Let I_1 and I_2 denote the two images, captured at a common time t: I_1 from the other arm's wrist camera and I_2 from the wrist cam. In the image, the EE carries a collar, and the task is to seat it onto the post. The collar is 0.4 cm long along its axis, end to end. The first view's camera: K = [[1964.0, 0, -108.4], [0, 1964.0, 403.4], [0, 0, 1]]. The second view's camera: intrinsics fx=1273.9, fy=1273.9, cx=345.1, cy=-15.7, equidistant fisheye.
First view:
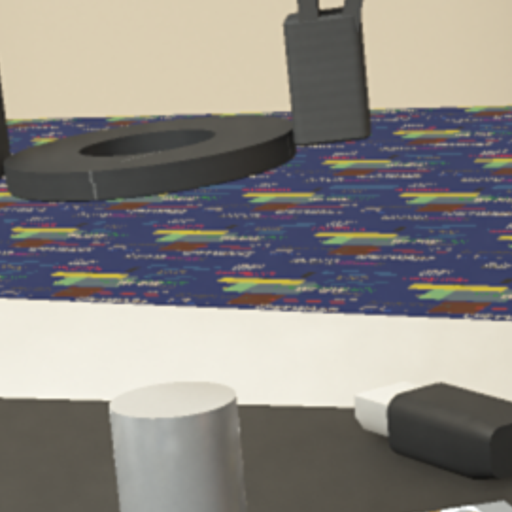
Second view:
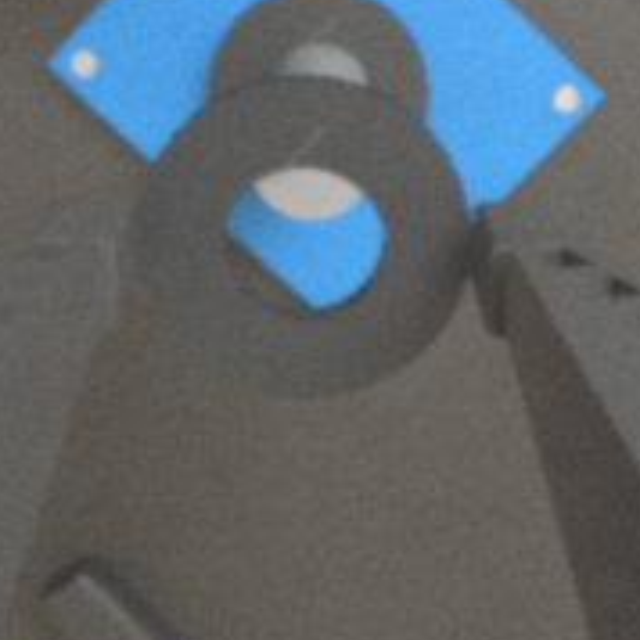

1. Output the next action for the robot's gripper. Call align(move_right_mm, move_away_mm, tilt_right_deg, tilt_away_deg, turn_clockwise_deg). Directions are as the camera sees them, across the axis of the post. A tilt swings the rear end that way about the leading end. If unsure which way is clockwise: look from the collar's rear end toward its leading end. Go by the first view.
align(-0.1, -0.4, 1, 0, 0)
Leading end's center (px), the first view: [150, 171]
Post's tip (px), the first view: [172, 399]
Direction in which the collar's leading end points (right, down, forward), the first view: [0.15, 0.96, 0.26]
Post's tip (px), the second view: [311, 160]
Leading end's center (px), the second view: [303, 235]
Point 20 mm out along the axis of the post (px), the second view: [307, 198]
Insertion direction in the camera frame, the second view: [0.00, -0.13, 0.99]
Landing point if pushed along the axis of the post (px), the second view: [310, 162]
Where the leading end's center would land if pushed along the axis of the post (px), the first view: [172, 398]
